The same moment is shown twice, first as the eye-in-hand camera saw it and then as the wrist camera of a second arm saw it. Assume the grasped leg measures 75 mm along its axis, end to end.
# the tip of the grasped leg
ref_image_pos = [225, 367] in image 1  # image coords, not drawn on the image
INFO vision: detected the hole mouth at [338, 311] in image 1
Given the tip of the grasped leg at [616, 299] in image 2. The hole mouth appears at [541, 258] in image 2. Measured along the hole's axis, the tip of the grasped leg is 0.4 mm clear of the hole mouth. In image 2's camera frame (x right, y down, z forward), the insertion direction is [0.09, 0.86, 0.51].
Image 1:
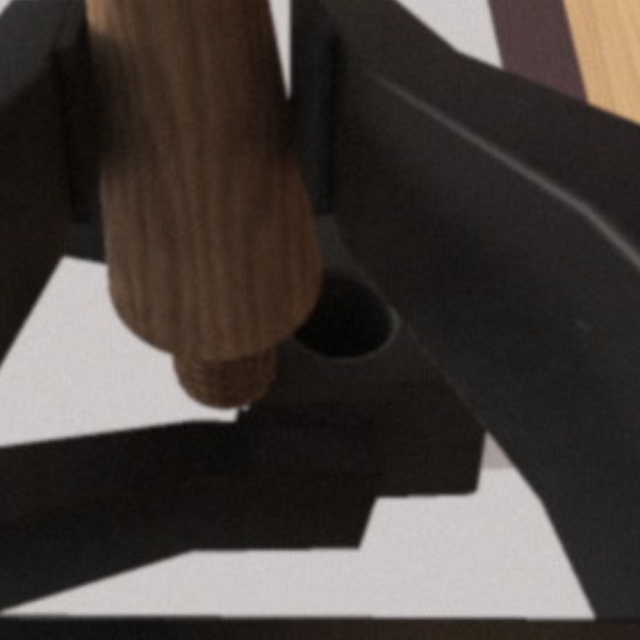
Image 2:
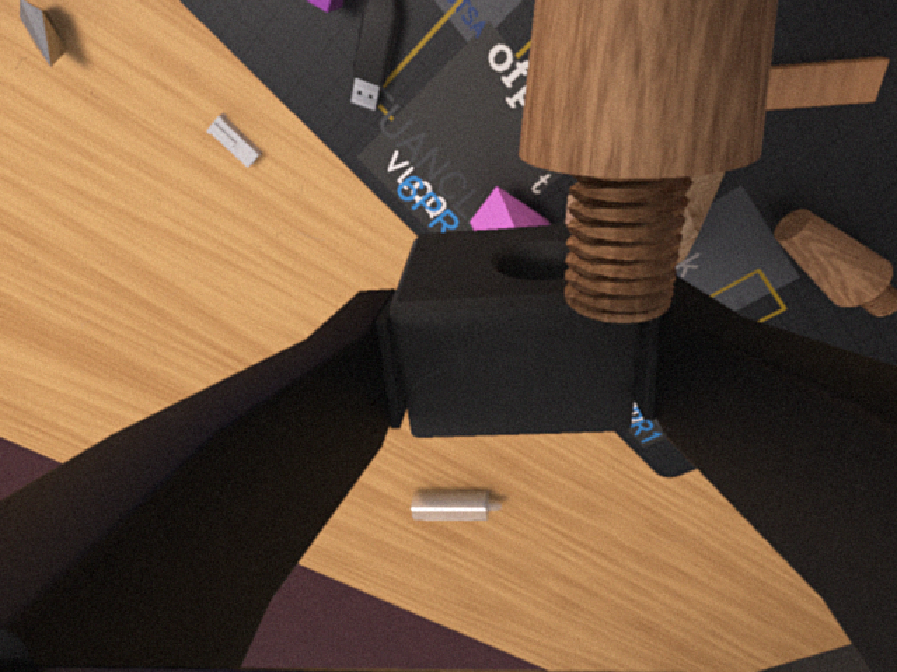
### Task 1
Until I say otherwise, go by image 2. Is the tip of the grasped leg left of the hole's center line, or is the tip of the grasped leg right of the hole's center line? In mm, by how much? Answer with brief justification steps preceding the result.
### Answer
Tip at [616, 299], hole at [541, 258]
Gap along the axis ≈ 0.4 mm
Pushed straight in, it lands at [616, 302]
Its miss has a component of 74.9 px right
Scale that way ≈ 6.07 px/mm
Offset = 74.9 / 6.07 = 12.3 mm
Answer: right, 12.3 mm

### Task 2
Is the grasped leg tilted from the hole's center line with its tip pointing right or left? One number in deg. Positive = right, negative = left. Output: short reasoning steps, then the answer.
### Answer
Tip at [616, 299]
30 mm back along its center line: [640, 81]
If it were straight, that would be at [632, 81]
The difference has a component of 8.1 px right
At about 8.58 px/mm, that's 8.1 / 8.58 = 0.9 mm
Its back end leans asin(0.9 / 30) = 2° that way, so its tip points left
Answer: -2

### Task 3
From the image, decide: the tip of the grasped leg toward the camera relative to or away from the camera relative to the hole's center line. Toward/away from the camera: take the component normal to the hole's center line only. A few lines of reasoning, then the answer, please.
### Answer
Image 2: tip at [616, 299], hole at [541, 258]
Image 1: tip at [225, 367], hole at [338, 311]
Let g be the gap along the axis, d the offset away from image 2's camera, and s the offset to the right in image 2
s ≈ 12.3 mm
In image 2 it looks -6.5 mm out along the axis: 0.92 g + 0.38 d - 0.03 s = -6.5
In image 1 it looks -17.1 mm across the axis (right is positive): 1.0 d + 0.01 s = -17.1
Solving: g = 0.4 mm, d = -17.2 mm
Answer: toward
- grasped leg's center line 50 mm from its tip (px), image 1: [191, 112]
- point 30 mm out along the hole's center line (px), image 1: [337, 168]
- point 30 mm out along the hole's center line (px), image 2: [540, 79]
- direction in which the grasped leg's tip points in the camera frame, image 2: [0.06, 0.86, 0.51]
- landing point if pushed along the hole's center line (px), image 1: [225, 368]

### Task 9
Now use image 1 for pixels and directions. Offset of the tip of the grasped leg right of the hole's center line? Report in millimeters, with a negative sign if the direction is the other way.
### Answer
-18.2

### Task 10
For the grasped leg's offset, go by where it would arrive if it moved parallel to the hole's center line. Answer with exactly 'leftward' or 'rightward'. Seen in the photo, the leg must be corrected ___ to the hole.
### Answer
rightward
